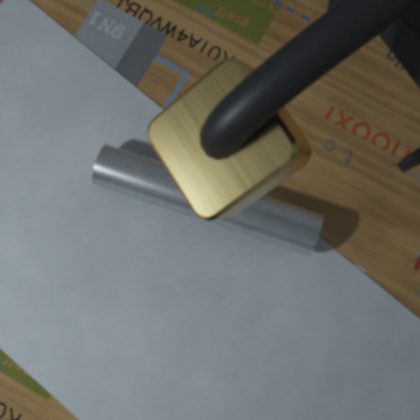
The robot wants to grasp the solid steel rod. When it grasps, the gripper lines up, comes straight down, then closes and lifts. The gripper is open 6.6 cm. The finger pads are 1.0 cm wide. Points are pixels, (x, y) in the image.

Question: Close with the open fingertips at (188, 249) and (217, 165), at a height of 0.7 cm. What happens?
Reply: It's held firmly, and lifts cleanly.
